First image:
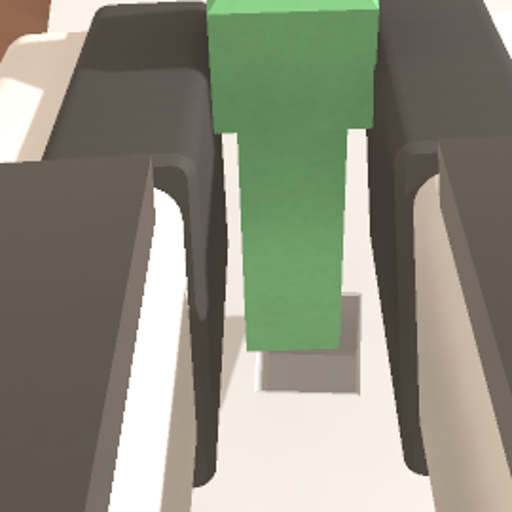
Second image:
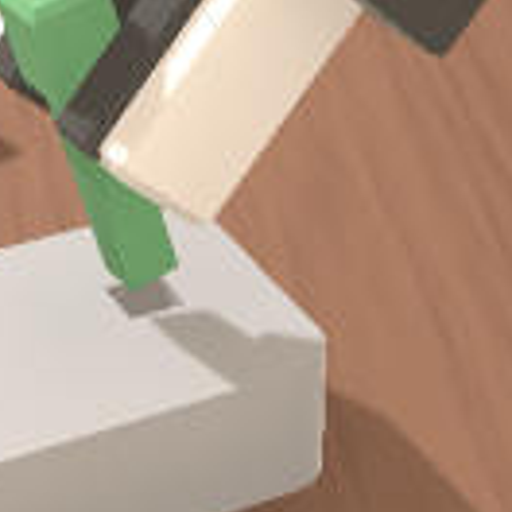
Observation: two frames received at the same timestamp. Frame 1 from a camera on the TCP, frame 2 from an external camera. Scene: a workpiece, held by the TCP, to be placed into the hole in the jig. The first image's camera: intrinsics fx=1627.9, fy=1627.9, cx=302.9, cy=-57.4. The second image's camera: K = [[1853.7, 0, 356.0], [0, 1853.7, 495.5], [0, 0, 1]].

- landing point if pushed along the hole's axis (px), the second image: (144, 301)
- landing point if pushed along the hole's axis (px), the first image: (292, 330)
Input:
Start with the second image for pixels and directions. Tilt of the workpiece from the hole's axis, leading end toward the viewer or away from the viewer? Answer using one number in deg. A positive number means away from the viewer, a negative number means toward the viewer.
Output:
5.3
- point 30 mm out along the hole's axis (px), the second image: (137, 87)
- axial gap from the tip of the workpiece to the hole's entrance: 5.0 mm
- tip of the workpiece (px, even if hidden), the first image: (291, 312)
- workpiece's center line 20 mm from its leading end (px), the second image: (100, 142)
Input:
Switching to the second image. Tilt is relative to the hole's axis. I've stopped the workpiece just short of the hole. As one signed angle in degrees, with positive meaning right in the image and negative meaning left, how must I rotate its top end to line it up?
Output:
12.9°
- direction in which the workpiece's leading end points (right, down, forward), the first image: [0.00, 0.69, 0.72]
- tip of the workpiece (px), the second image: (142, 269)
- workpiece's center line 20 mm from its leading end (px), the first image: (290, 158)
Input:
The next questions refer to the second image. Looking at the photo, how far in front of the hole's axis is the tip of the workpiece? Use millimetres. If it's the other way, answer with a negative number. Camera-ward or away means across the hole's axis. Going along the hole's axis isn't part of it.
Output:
1.6
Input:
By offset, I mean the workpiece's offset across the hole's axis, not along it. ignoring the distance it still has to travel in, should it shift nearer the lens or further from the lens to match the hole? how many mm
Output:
further from the lens, 1.6 mm
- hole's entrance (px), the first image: (308, 341)
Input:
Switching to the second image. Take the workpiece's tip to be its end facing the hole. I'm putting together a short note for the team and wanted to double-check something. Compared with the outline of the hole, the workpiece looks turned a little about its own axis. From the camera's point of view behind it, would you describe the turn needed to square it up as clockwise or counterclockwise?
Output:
Clockwise
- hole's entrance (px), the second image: (145, 295)
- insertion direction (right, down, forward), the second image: [-0.04, 0.77, 0.64]
